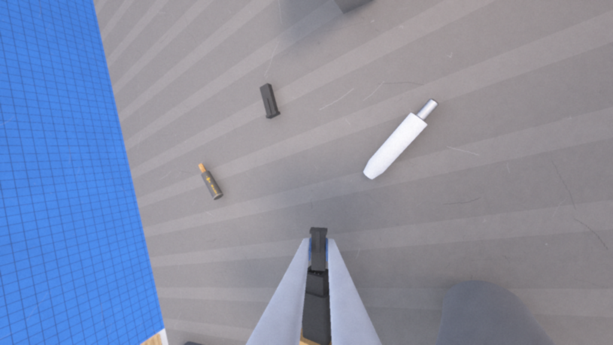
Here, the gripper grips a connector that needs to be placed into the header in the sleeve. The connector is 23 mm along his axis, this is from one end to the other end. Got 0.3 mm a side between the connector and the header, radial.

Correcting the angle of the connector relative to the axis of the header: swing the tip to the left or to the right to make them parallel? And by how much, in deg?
2° right
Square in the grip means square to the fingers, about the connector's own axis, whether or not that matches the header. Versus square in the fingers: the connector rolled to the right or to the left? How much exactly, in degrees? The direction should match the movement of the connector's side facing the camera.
Unclear from this view: probably between 14° left and 20° right. I'd look again from closer, or from another side.
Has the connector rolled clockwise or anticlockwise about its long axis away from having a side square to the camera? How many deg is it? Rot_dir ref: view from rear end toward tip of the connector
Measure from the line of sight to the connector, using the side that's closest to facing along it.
Can't tell exactly from this view: probably between 27° clockwise and 6° anticlockwise. I'd look again from closer, or from another side.
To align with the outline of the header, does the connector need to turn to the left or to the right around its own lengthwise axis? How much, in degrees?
Unclear from this view: somewhere between 42° left and 9° left. I'd look again from closer, or from another side.
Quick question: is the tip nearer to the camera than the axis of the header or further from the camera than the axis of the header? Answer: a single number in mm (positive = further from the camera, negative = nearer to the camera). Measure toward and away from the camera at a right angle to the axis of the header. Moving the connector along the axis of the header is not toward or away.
-1.1
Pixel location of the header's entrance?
(316, 271)
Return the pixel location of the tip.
(318, 268)
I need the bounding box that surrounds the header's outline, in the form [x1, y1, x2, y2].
[307, 267, 325, 275]
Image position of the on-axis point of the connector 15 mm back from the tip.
(318, 243)
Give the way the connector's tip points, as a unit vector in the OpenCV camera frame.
[0.01, 0.99, 0.10]
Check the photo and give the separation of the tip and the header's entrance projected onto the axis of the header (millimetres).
2.1
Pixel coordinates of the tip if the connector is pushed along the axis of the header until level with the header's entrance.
(318, 272)
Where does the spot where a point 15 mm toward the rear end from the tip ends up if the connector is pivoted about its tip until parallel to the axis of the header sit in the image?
(317, 243)
